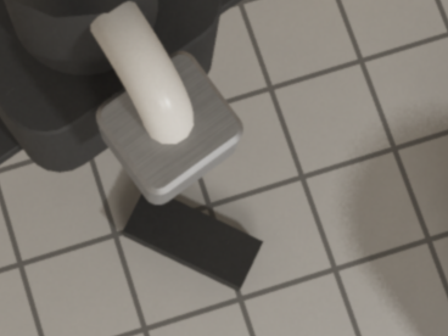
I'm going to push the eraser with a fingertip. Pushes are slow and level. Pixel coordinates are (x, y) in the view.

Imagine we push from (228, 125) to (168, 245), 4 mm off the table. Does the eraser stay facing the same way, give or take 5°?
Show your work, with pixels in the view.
In the view, it goes mostly down.
The center of mass is at (192, 238).
The push's line passes left of the center of mass.
Pushing down, left of the center of mass, turns it counterclockwise.
Answer: No.
